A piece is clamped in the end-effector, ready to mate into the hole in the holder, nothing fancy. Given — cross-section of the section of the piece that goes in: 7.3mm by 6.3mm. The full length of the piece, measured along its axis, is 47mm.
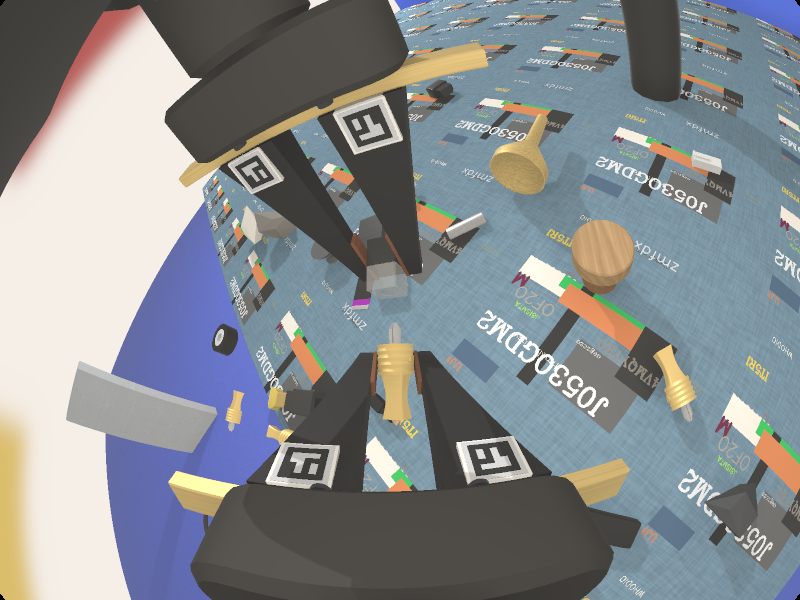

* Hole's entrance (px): (387, 293)
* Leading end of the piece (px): (394, 322)
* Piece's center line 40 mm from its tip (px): (396, 403)
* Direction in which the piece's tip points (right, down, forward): [-0.03, -0.97, 0.24]
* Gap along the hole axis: 13.1 mm
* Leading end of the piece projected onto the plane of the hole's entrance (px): (393, 297)
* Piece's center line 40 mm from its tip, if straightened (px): (396, 403)
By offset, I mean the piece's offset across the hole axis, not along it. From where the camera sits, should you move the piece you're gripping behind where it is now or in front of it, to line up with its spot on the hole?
In front
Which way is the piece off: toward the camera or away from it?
Away from the camera, 7.4 mm.
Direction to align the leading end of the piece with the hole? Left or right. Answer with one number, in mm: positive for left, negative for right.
3.0
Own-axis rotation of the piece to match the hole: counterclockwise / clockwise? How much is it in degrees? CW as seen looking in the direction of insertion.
Can't tell exactly from this view: somewhere between 30° clockwise and 2° counterclockwise. I'd look again from closer, or from another side.
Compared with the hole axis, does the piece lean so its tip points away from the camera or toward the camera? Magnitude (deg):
Toward, 2°
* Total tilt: 2°
